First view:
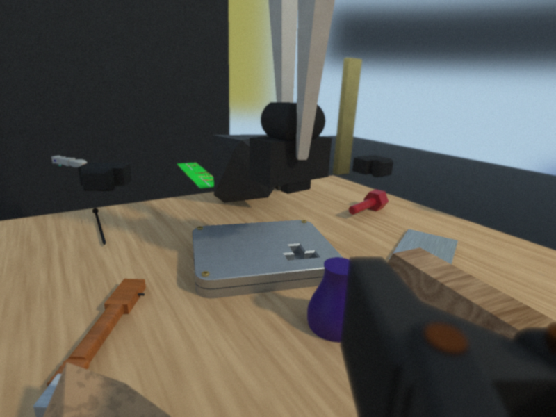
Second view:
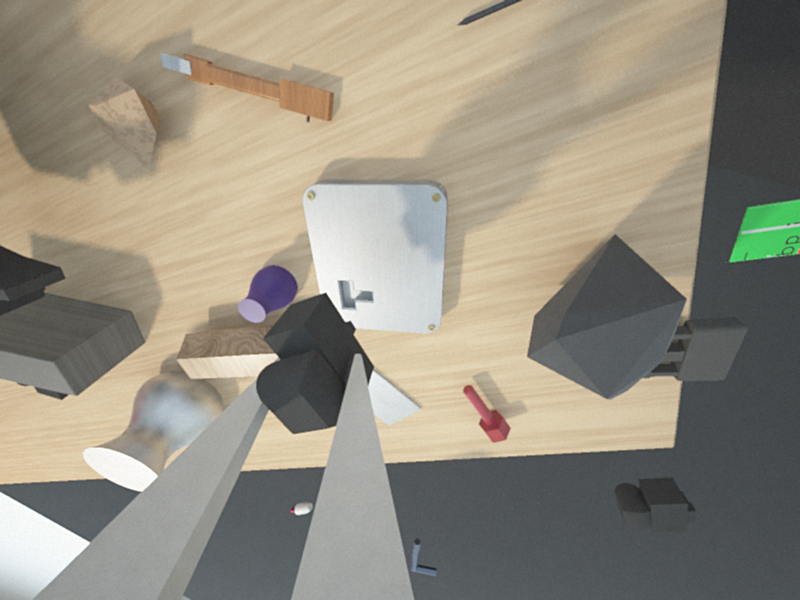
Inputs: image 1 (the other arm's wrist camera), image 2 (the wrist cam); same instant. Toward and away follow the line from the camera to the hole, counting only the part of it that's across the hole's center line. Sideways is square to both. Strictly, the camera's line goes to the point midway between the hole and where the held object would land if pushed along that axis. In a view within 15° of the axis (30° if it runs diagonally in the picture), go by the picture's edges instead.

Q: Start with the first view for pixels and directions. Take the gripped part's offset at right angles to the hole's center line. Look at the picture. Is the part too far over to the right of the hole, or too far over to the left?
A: left
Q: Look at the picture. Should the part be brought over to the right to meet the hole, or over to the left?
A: right
